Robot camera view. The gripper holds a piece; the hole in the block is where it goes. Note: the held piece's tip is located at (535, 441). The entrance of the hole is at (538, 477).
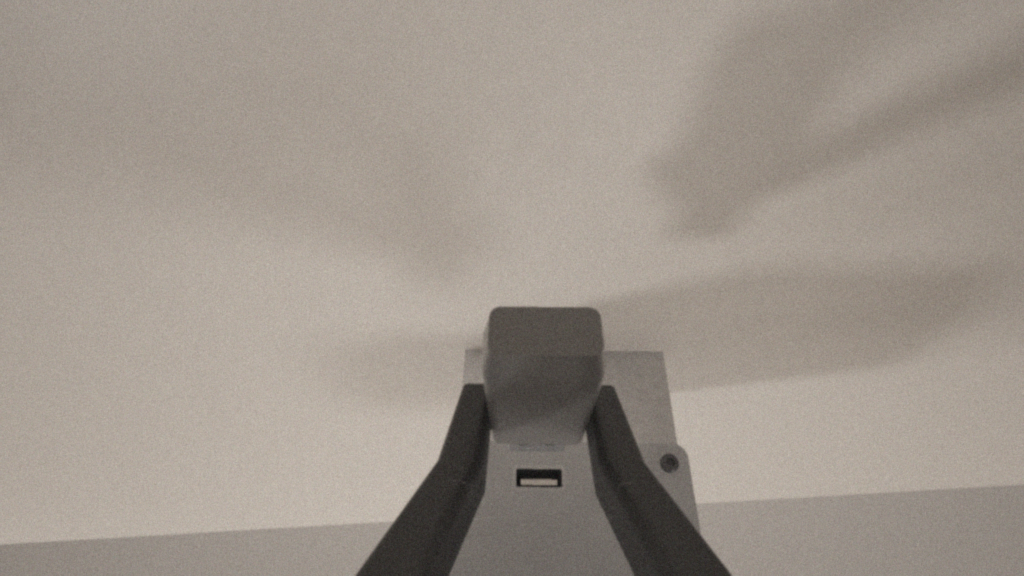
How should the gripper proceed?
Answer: Move the piece 1 mm to the right and 1 mm toward the bottom of the picture. Then slide it straight in.
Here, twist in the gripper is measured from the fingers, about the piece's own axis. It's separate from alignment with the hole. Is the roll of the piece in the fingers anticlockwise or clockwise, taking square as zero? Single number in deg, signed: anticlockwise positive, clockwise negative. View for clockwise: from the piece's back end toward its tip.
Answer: 0
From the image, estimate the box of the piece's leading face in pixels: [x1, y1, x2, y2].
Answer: [508, 431, 563, 452]
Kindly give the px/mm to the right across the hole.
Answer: 3.8
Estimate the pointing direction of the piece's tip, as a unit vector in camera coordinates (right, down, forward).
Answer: [0.01, 0.54, 0.84]
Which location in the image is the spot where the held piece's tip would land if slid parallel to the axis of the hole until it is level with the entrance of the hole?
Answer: (533, 472)
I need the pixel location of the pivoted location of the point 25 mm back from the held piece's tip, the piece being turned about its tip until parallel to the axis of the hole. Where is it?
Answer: (539, 400)
